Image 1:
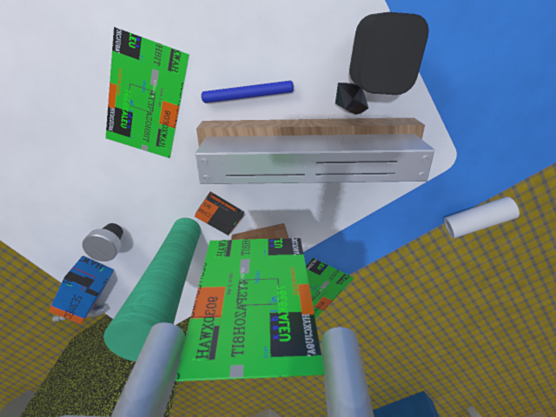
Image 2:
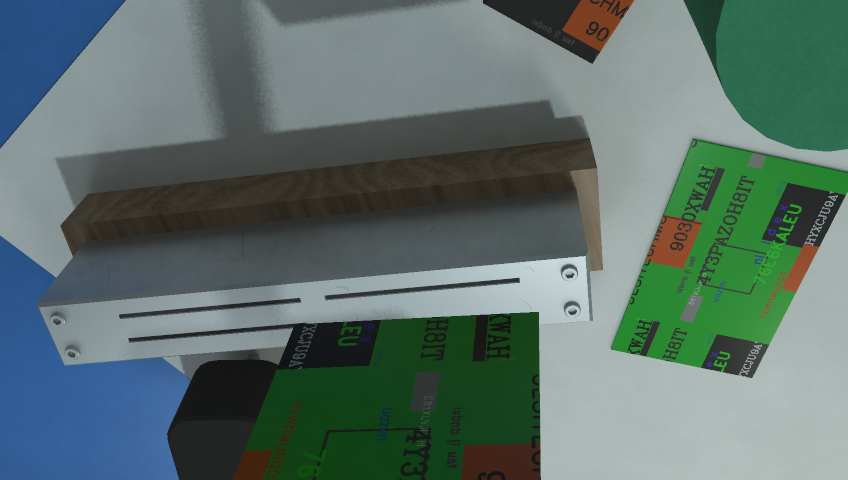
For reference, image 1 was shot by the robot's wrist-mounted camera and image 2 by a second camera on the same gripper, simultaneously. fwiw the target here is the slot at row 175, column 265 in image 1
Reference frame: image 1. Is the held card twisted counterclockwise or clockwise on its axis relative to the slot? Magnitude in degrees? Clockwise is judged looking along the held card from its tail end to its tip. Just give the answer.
1° clockwise
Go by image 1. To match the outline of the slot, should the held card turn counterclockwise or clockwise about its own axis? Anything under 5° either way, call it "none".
none
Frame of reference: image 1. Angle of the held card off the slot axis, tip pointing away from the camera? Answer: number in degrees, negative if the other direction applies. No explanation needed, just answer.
0
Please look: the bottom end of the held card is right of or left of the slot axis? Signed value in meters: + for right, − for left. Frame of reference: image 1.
-0.0021
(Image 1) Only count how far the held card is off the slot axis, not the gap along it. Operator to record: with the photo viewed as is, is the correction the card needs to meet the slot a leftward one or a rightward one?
Rightward
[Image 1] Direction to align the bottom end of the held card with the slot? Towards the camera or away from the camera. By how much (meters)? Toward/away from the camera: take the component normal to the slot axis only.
0.0221 m towards
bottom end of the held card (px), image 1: [255, 239]
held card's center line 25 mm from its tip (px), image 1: [254, 267]
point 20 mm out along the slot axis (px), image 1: [264, 188]
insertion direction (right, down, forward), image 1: [0.00, -0.50, 0.87]
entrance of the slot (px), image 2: [420, 289]
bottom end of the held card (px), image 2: [414, 319]
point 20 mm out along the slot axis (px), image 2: [415, 332]
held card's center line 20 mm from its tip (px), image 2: [402, 378]
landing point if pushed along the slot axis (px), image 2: [427, 219]
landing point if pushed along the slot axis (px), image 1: [259, 203]
